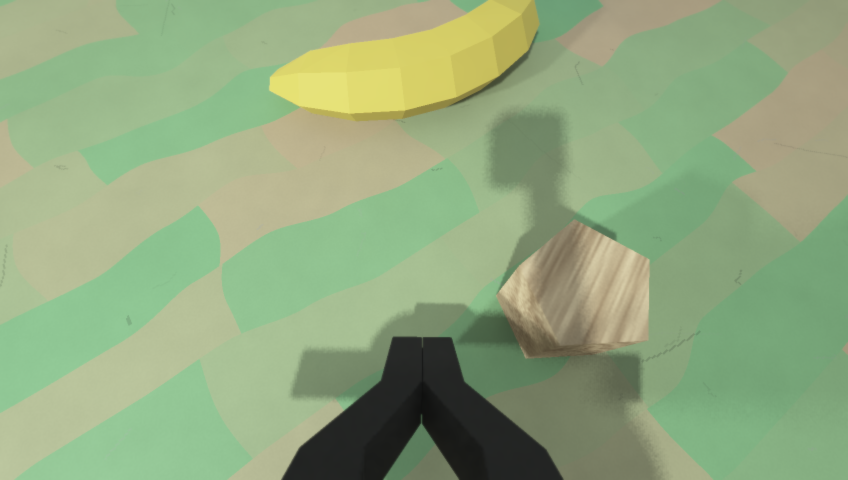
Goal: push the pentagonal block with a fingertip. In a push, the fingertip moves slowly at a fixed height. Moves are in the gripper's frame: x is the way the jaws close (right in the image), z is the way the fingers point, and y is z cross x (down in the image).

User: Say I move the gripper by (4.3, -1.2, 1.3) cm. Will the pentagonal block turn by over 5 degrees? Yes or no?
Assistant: No
